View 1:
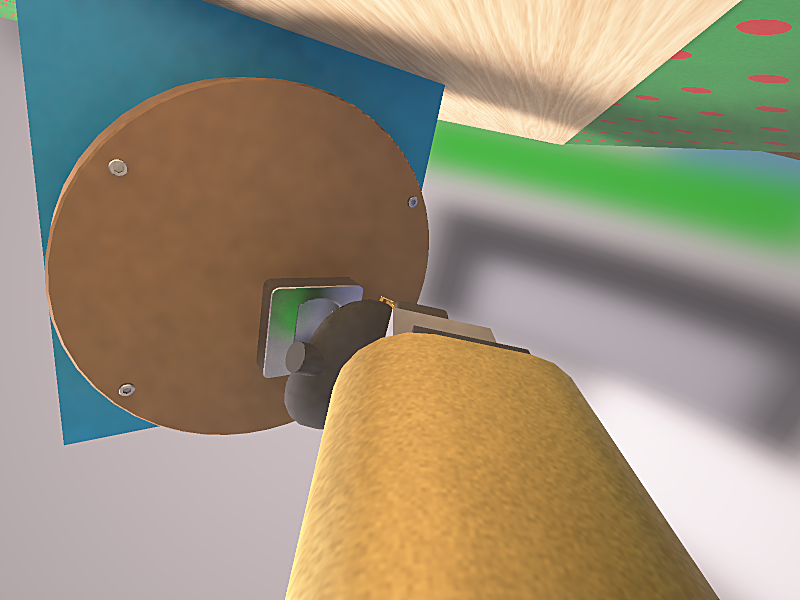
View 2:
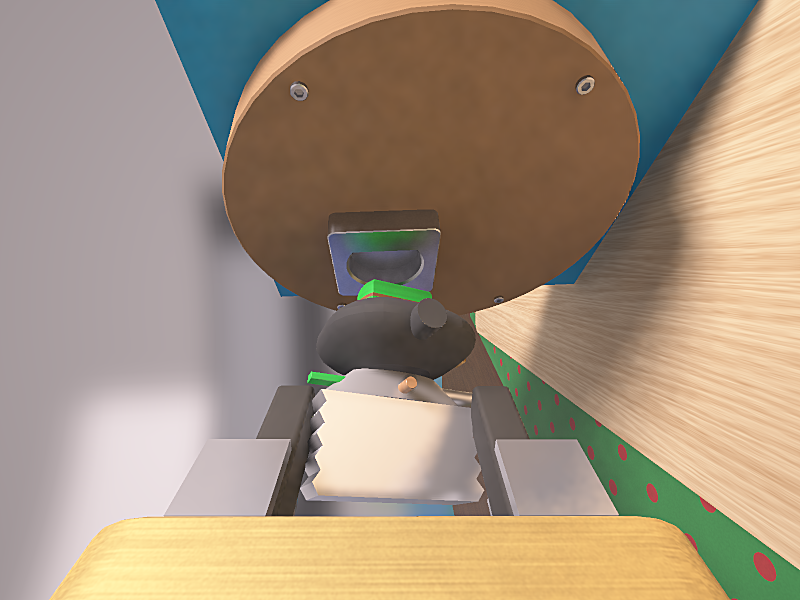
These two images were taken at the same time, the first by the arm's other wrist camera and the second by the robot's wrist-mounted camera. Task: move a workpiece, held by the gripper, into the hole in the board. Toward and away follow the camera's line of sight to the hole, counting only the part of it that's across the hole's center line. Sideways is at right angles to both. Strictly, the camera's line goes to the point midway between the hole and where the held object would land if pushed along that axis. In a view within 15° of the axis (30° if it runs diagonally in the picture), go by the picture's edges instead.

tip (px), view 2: (394, 295)
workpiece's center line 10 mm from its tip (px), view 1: (344, 351)
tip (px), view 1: (333, 339)
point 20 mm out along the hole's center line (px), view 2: (387, 305)
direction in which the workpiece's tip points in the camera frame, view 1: [-0.57, -0.46, 0.68]
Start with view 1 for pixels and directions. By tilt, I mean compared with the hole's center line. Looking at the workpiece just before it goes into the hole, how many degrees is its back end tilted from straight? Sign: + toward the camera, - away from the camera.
-4°
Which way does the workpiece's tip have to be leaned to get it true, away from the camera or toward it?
Away
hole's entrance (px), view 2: (385, 266)
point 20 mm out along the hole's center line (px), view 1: (334, 352)
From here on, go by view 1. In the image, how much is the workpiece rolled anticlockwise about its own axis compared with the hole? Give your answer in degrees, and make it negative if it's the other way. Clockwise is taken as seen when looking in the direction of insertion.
-22
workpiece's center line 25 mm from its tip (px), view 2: (394, 350)
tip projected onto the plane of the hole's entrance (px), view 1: (319, 324)
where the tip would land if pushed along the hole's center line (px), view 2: (393, 268)
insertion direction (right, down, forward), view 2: [-0.06, -0.84, 0.53]
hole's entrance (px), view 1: (315, 331)
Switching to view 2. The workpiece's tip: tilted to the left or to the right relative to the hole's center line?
right
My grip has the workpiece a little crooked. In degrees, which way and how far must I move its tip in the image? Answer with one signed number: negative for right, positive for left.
3°
